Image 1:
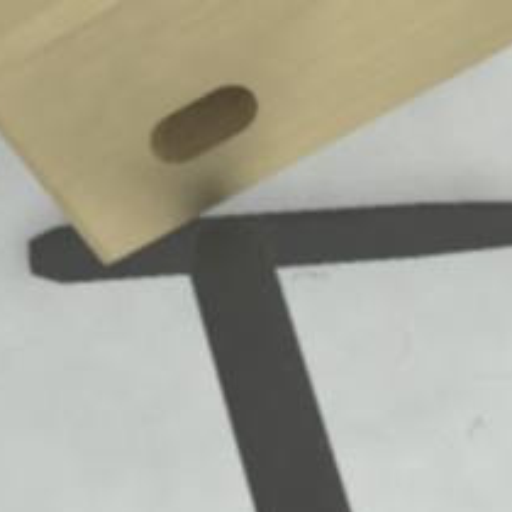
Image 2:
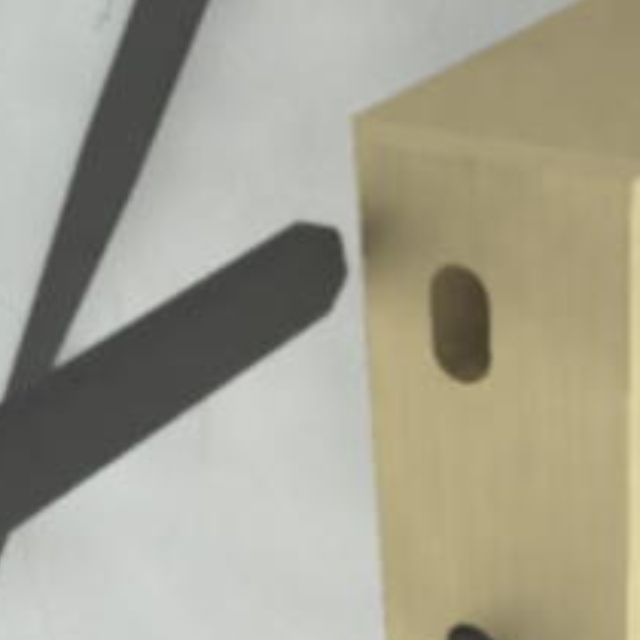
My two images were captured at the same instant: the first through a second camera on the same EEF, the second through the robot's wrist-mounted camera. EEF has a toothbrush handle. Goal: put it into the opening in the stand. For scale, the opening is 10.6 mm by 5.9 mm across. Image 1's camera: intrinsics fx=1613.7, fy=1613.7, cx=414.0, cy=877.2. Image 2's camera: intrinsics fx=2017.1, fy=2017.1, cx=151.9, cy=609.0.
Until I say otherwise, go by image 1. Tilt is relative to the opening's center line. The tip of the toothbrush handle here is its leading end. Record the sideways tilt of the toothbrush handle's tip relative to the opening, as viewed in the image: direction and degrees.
Right, 3°
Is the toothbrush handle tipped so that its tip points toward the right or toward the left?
Its tip points toward the right.
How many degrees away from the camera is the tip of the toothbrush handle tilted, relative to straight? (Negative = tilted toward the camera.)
6°
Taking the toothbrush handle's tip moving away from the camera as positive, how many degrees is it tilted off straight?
6°
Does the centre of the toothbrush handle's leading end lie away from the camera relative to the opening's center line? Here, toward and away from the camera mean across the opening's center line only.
yes
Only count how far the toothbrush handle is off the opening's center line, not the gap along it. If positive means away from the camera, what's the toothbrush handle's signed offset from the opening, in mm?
+13 mm
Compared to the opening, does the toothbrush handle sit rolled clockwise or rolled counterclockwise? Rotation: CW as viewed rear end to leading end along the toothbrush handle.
counterclockwise
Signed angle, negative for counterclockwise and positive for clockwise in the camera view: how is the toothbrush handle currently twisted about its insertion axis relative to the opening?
-8°
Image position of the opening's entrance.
[203, 124]
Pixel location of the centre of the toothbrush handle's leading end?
[220, 231]
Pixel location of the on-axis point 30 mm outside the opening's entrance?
[306, 389]
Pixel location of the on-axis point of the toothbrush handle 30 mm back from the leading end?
[289, 466]
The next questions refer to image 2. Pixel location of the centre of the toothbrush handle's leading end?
[333, 254]
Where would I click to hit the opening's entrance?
[460, 324]
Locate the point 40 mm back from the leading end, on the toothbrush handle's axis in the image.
[47, 439]
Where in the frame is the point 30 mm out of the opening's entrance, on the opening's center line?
[227, 476]
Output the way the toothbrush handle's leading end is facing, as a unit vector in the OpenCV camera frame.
[0.57, -0.45, 0.69]
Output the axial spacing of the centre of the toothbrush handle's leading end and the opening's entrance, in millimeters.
0 mm
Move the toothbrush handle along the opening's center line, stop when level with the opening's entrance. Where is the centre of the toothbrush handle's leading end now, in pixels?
[336, 253]
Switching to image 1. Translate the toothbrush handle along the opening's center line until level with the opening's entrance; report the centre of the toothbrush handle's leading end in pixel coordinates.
[219, 228]
